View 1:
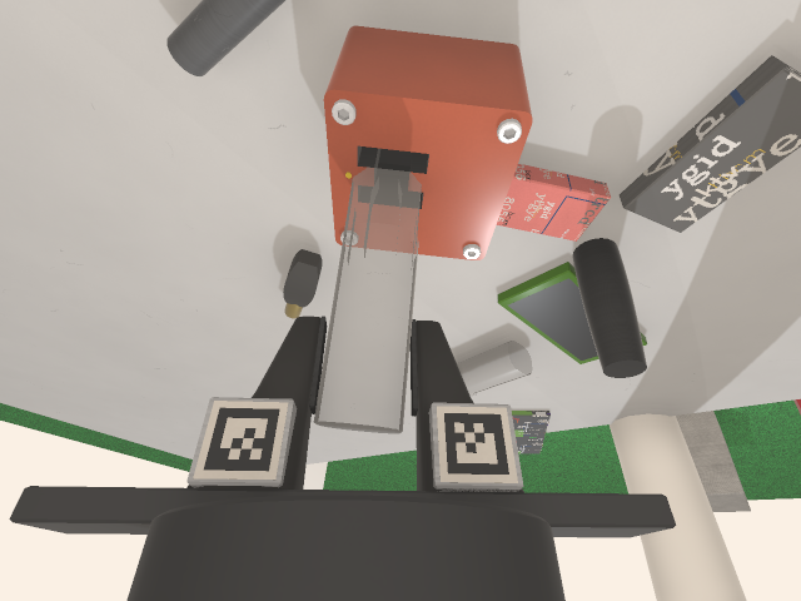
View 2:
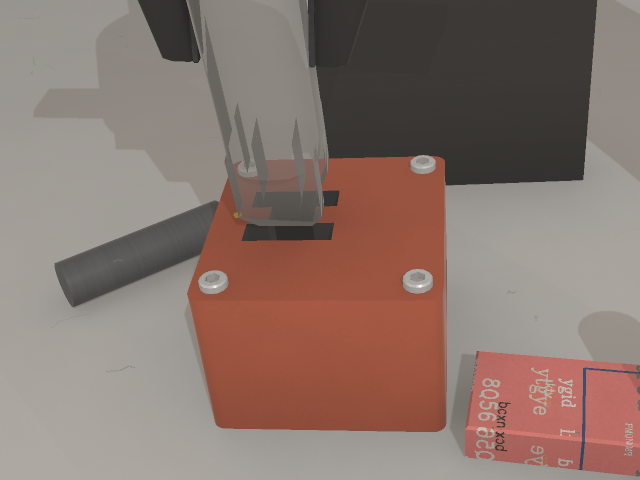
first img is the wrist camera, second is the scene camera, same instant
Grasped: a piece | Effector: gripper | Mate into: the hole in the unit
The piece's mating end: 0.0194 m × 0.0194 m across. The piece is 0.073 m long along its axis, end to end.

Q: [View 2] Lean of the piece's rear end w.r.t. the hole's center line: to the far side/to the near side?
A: near side
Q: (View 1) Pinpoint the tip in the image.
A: (388, 182)
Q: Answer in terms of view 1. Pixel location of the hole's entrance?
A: (391, 179)
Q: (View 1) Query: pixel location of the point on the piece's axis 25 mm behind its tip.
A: (379, 255)
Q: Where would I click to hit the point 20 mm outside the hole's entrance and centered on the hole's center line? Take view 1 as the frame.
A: (384, 224)
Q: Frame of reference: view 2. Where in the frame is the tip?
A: (288, 206)
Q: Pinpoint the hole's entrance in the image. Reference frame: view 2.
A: (292, 214)
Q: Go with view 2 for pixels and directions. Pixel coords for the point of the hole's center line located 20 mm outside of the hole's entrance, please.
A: (282, 142)
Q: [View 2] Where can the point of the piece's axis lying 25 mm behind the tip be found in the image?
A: (273, 130)
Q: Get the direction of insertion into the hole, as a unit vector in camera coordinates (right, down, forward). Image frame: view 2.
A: [0.09, 0.81, 0.57]
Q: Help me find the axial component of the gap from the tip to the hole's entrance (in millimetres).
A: 2
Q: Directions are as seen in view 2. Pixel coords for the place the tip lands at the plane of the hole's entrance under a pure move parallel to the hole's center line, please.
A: (289, 214)
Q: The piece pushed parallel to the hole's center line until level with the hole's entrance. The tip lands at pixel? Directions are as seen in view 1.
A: (389, 178)
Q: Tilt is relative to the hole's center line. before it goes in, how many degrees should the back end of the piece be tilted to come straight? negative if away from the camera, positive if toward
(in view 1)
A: +14°
